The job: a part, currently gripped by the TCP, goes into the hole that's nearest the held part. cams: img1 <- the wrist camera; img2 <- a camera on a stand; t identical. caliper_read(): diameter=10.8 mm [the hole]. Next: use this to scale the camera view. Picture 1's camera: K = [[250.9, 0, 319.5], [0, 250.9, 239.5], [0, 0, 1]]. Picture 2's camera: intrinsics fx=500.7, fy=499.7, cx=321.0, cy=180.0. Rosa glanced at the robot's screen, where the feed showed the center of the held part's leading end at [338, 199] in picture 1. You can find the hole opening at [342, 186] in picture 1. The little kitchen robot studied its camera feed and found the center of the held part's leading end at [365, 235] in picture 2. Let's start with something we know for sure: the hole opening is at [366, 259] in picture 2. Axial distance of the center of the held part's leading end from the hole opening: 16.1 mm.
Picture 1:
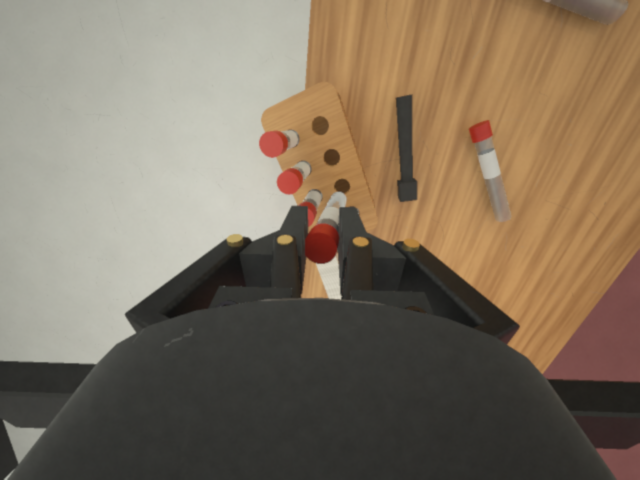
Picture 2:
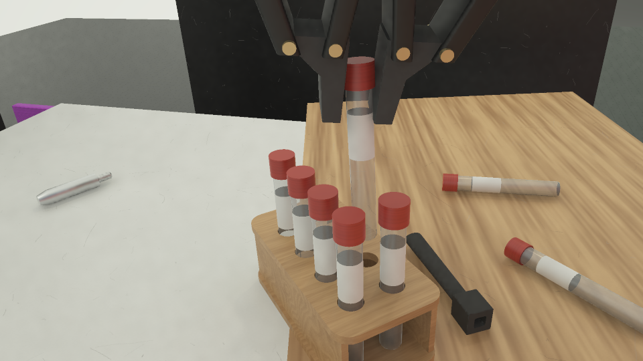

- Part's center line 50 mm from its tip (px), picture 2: [360, 123]
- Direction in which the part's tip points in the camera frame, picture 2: [0.07, 0.90, 0.43]
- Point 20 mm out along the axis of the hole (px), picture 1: [340, 194]
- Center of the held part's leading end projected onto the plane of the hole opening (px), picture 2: [365, 265]
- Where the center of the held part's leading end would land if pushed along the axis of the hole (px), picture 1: [340, 192]
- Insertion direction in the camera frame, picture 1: [0.13, -0.43, 0.89]

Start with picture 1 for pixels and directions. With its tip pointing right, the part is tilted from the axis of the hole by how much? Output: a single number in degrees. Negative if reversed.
1

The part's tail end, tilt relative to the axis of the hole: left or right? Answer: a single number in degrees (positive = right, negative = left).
-1
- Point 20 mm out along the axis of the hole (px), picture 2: [366, 222]

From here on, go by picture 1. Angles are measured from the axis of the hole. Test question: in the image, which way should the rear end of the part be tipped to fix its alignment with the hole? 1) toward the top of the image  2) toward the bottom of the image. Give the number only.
2
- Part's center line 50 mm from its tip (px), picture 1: [328, 226]

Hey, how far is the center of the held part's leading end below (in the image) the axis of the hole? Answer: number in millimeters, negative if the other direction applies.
4

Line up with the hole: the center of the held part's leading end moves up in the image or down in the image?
Up

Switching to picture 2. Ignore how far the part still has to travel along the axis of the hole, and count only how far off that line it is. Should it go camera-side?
No.

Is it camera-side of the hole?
Yes.
